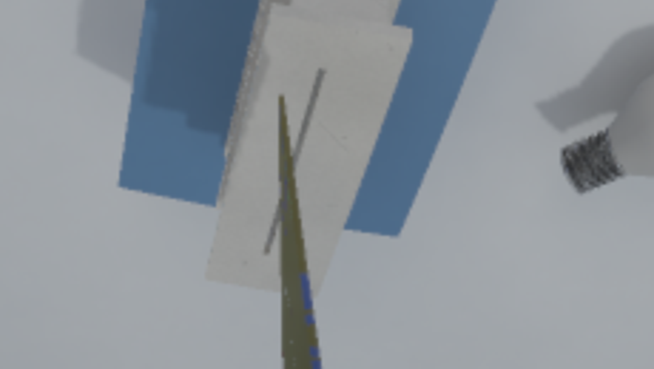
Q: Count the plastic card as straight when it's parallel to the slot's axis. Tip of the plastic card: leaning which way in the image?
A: Left

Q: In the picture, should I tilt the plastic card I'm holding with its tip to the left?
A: No

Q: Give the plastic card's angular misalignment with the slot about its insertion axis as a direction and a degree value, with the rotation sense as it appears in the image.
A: anticlockwise 12 deg

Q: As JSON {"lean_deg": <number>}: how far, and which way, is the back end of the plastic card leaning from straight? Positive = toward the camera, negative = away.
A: {"lean_deg": 28}

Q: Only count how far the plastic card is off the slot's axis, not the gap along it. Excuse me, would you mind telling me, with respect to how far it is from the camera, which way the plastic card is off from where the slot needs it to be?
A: Too near the camera

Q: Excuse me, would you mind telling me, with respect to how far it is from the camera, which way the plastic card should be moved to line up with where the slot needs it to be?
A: Farther from the camera
